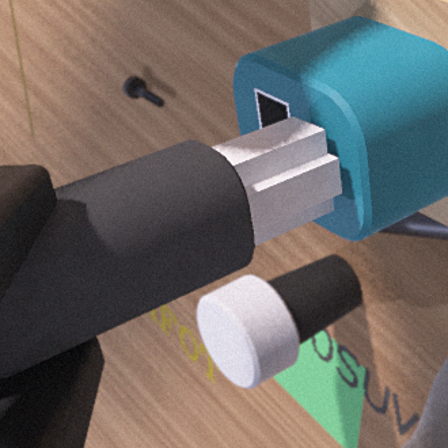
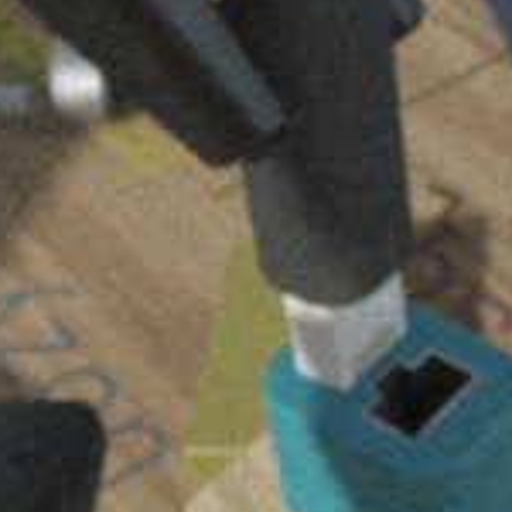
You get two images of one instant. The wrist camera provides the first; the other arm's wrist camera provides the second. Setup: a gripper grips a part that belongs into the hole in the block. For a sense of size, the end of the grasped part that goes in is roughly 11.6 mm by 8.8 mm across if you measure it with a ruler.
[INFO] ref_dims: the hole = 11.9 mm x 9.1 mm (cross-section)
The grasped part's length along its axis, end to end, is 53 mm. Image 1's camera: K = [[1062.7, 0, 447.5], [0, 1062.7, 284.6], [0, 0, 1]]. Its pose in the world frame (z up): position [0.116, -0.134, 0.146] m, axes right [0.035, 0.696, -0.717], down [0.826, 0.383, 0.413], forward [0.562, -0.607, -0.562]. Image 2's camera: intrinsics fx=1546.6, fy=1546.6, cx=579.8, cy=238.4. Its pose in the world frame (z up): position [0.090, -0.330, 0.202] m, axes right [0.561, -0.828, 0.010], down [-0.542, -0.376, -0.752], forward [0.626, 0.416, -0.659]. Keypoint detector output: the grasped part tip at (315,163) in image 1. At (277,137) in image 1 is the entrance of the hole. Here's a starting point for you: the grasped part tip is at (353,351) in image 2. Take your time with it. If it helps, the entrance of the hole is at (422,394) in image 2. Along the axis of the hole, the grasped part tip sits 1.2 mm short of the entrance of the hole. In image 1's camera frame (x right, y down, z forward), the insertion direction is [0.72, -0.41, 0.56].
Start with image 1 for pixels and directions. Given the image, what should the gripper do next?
Turn the part 2 degrees clockwise, as seen from its back end. Move the part 5.1 mm toward the top of the picture and 8.7 mm further from the camera. Then slide it straight in.
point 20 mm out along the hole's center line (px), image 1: (150,190)
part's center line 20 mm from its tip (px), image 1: (185,217)
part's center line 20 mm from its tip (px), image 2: (333,223)
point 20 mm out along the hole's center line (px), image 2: (411,264)
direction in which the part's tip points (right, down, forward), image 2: [0.01, 0.74, 0.67]
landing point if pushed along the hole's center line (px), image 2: (353,359)
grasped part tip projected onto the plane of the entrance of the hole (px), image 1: (322,160)
